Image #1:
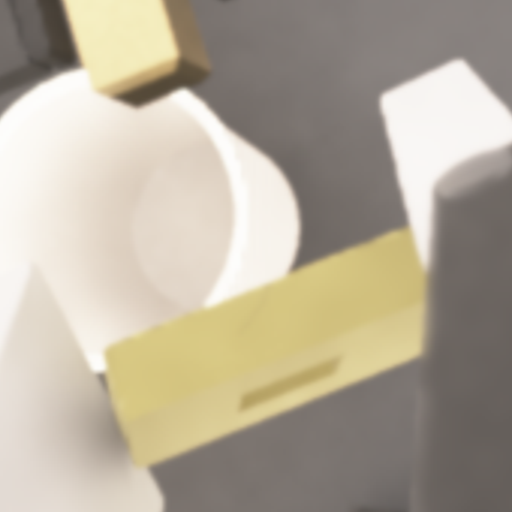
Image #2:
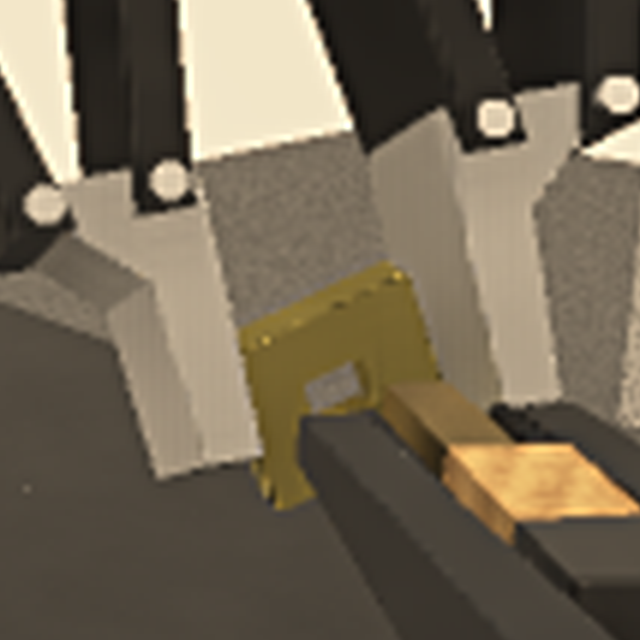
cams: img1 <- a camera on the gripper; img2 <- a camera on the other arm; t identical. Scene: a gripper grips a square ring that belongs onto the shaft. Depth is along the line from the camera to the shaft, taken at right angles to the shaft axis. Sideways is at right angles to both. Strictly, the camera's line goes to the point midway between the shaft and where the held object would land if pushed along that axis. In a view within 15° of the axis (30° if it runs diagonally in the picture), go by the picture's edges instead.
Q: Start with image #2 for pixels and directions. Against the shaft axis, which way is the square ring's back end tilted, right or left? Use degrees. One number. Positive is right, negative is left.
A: -4
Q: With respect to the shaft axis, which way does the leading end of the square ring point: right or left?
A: right
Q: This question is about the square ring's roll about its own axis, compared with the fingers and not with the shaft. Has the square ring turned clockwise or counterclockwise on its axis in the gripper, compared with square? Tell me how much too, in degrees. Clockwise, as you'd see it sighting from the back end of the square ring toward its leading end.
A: clockwise, 17°
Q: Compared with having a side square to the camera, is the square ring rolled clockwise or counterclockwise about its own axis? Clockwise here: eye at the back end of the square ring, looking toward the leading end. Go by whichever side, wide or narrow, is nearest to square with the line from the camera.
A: counterclockwise
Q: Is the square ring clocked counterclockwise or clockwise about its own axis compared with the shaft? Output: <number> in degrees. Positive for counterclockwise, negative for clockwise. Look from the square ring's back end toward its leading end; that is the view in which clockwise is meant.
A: -24
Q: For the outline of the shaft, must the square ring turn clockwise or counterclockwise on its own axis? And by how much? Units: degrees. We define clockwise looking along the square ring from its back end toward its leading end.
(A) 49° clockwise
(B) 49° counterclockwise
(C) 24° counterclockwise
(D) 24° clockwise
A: C
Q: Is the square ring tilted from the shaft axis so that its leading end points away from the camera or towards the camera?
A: away
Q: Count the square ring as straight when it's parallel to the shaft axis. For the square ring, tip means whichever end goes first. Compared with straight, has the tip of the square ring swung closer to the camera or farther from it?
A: farther
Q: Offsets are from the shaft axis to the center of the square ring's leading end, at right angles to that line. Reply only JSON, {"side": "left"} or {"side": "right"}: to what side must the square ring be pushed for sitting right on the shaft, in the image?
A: {"side": "right"}
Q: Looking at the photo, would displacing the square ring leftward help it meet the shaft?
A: No
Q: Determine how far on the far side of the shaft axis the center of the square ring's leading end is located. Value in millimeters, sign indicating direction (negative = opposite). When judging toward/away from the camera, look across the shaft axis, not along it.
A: 3.8
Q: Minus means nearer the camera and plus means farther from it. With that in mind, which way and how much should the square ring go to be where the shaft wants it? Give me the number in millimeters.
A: -3.8 mm
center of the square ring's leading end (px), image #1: x=263, y=318
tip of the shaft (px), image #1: x=155, y=90
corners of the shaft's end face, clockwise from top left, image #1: x=106, y=98, x=174, y=70, x=202, y=82, x=137, y=109
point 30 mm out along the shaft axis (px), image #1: x=276, y=495
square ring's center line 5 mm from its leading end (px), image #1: x=289, y=382
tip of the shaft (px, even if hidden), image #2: x=411, y=408
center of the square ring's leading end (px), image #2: x=342, y=396
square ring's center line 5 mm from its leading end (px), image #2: x=324, y=381
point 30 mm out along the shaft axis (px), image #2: x=321, y=316
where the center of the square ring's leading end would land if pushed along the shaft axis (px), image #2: x=395, y=456
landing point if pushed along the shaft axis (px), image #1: x=196, y=98
